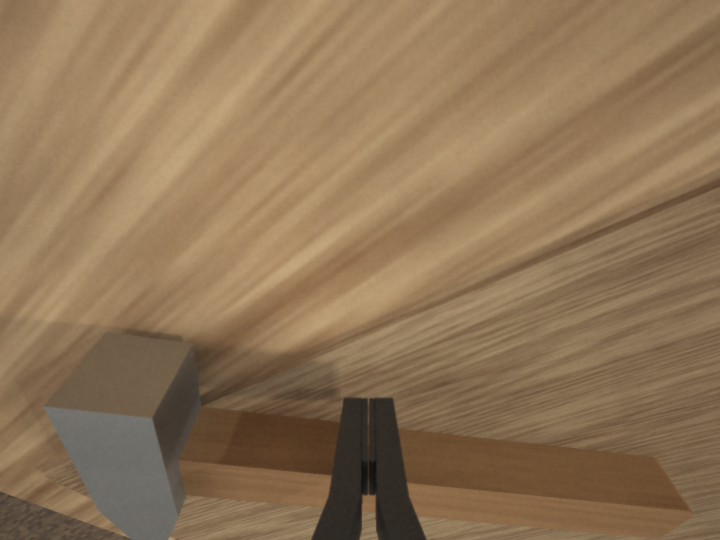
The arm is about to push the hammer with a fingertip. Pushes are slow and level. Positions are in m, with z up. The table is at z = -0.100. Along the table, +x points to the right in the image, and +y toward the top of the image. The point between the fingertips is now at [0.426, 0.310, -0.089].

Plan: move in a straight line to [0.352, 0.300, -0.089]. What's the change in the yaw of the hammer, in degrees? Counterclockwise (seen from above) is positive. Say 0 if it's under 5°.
19
